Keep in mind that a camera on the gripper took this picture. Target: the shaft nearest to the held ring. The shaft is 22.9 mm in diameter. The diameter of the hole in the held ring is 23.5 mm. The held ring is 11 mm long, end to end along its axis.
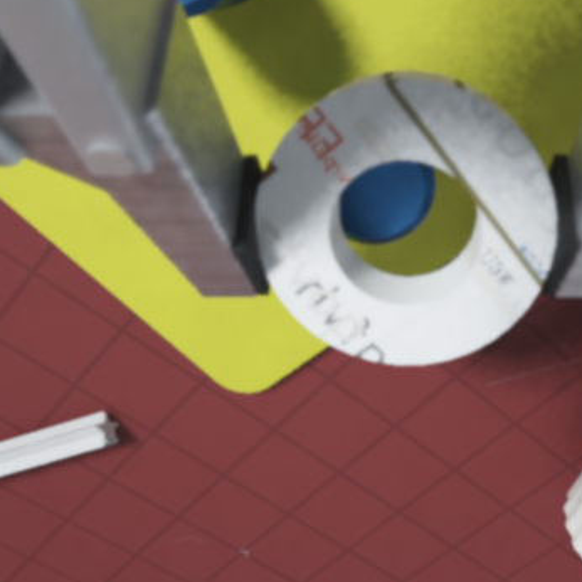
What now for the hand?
Swing the held ring's rear end 3° to the right and 3° away from the viewer, pivoting on its leading end. Shift the held ring 6.6 mm to the left and 1.5 mm toward the viewer. Then guide it straight on.
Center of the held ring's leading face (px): (407, 213)
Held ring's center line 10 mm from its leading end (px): (405, 233)
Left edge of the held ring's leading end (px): (272, 201)
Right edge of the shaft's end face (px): (424, 194)
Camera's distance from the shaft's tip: 11.0 cm
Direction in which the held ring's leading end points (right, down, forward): [0.03, -0.43, 0.90]
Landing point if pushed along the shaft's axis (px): (407, 201)
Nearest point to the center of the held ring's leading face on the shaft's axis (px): (369, 202)
